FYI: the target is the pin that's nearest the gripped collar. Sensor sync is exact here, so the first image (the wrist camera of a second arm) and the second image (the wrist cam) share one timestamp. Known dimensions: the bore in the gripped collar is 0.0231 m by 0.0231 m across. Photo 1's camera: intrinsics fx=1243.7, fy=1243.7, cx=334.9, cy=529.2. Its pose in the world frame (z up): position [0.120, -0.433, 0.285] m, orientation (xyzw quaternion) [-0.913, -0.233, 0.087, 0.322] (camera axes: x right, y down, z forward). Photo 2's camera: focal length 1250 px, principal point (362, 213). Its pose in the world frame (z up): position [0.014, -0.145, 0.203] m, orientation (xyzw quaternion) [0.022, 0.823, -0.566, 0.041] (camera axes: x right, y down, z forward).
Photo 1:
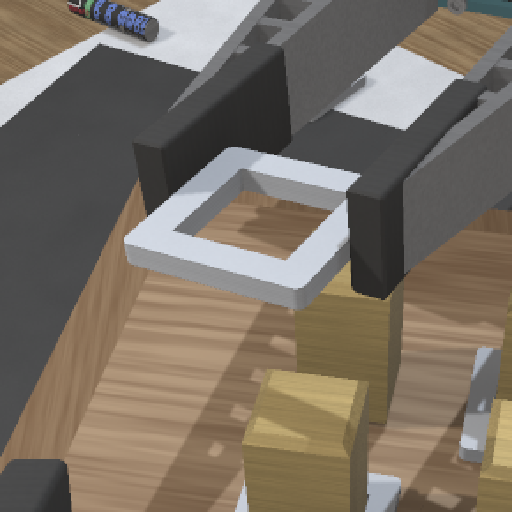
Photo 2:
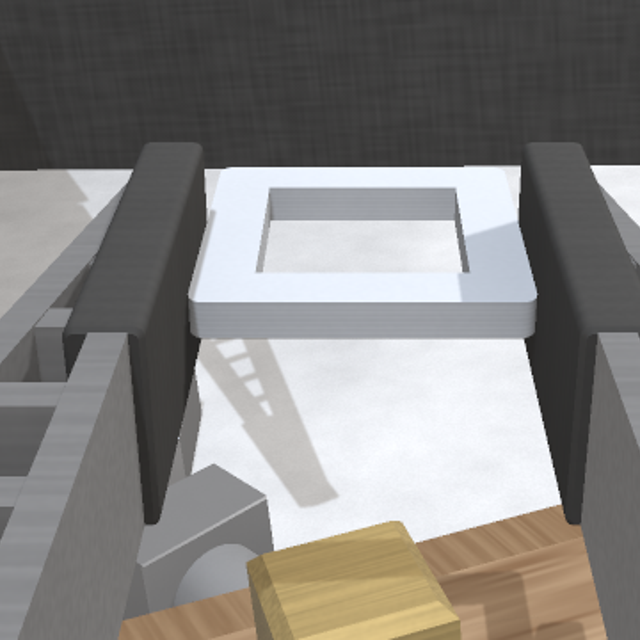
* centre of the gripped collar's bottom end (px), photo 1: (265, 234)

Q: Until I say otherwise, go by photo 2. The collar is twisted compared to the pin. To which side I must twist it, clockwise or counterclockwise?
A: Counterclockwise

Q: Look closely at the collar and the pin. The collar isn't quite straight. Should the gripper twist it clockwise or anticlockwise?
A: anticlockwise
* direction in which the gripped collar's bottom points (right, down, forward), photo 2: [0.00, 0.91, 0.42]

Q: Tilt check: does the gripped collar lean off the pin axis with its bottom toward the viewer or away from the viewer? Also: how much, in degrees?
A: away, 4 degrees
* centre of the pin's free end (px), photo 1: (306, 405)

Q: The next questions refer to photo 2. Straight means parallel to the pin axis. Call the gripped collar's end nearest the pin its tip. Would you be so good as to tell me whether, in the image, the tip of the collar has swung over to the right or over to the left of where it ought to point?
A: It has swung 5° over to the left.

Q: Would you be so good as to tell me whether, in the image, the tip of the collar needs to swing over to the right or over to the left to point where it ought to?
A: It needs to swing 5° over to the right.
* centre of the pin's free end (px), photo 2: (346, 576)
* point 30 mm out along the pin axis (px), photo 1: (302, 291)
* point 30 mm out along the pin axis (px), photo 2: (322, 369)
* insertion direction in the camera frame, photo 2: [0.09, 0.93, 0.36]
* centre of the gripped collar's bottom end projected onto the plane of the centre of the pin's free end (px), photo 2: (392, 562)
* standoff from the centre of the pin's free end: 4.26 cm
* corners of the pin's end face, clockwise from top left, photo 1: (273, 369), (358, 380), (341, 443), (252, 431)
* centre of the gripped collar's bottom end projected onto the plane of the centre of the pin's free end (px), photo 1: (275, 402)
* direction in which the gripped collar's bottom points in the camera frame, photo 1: [0.06, 0.70, 0.71]

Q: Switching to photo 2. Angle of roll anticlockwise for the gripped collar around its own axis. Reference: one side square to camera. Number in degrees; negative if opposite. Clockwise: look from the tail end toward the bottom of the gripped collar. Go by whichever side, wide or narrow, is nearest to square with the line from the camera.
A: 0
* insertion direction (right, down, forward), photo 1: [0.01, 0.63, 0.78]
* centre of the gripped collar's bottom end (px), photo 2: (362, 261)

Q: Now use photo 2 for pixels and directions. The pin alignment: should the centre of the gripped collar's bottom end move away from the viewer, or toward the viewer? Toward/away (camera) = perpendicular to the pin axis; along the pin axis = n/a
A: toward

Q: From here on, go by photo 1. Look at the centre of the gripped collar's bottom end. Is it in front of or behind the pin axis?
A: behind

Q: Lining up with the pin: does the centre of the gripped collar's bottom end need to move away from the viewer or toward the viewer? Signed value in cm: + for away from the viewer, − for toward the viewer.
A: -0.13
